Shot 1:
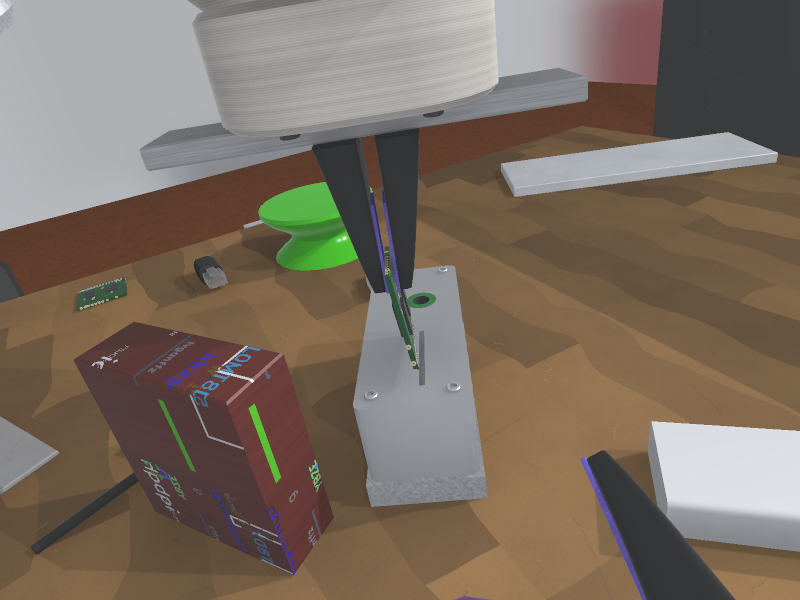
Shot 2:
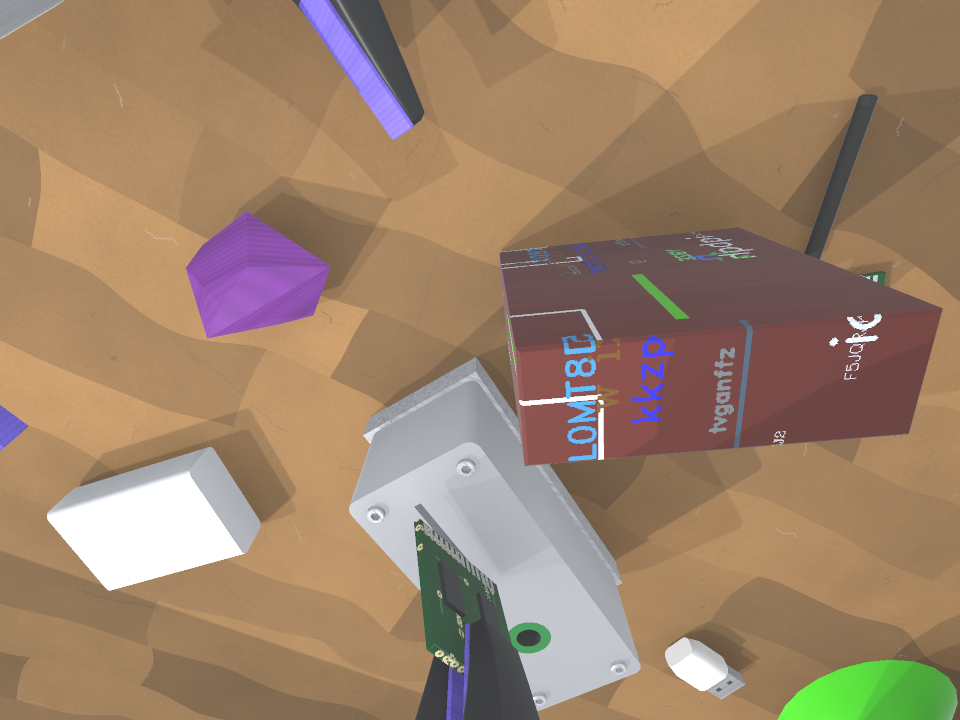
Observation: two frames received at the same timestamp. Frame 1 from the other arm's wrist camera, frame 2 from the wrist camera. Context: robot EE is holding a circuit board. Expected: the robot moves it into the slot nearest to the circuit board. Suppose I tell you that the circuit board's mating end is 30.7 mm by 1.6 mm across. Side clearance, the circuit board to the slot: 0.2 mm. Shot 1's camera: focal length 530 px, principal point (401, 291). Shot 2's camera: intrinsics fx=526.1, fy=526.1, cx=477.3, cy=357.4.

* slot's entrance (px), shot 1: (421, 356)
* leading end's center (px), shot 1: (414, 348)
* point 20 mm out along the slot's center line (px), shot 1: (413, 305)
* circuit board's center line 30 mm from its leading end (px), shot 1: (388, 265)
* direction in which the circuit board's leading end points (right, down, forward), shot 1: [0.28, 0.89, 0.35]
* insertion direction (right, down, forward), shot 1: [0.14, 0.87, 0.47]
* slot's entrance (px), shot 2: (452, 547)
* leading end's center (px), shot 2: (457, 554)
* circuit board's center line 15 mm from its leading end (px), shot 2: (467, 607)
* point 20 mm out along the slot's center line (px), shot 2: (448, 616)
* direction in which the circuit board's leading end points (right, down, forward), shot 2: [-0.18, -0.42, 0.89]
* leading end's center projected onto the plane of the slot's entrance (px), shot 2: (457, 542)
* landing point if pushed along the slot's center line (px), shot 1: (416, 358)
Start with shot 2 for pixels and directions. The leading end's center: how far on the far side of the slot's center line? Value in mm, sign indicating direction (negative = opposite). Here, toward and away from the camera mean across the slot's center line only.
-1.8
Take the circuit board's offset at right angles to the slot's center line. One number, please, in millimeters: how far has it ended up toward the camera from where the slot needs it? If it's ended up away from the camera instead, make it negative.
+1.8 mm
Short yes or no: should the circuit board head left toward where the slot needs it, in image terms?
Yes
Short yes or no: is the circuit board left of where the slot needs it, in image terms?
No
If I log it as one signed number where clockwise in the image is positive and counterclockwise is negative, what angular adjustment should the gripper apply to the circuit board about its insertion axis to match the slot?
5°
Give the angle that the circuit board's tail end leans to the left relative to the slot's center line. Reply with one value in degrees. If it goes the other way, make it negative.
-10
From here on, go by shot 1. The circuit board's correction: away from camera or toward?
Away from the camera.
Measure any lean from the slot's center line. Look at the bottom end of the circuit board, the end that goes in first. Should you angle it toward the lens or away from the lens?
away
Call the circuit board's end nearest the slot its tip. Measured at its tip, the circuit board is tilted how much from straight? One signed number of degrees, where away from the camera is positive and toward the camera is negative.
-7°
